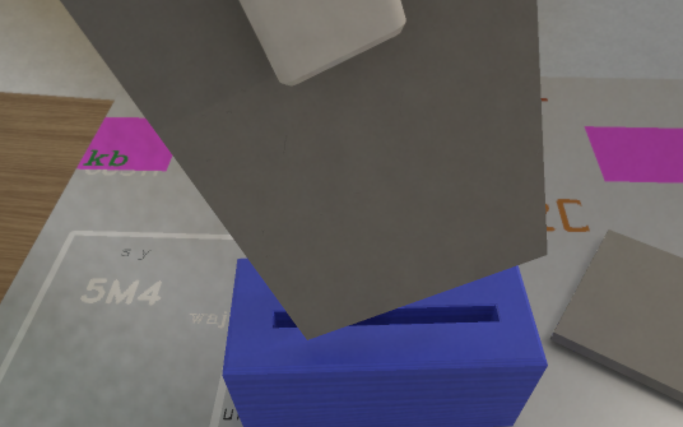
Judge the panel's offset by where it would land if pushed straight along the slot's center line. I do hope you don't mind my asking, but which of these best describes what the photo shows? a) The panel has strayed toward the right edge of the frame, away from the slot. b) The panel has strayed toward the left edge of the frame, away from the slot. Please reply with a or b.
a

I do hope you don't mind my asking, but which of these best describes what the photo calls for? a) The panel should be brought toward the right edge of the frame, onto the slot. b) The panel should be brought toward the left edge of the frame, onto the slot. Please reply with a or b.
b

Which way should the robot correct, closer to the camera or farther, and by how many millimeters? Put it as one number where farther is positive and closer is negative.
+4 mm

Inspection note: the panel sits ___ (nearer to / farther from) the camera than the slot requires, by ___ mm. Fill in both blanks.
Nearer to, 4 mm

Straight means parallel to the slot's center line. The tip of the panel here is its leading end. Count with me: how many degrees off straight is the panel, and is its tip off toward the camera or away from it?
3 degrees, away from the camera.

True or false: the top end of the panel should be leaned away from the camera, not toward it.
True

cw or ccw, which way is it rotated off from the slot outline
ccw

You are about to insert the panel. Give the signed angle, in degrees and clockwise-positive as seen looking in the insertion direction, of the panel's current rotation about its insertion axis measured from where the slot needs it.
-9°

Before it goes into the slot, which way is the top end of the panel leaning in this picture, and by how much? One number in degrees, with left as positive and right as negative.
18°

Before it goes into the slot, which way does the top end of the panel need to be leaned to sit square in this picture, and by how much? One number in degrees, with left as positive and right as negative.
-18°

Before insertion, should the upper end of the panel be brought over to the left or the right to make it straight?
right
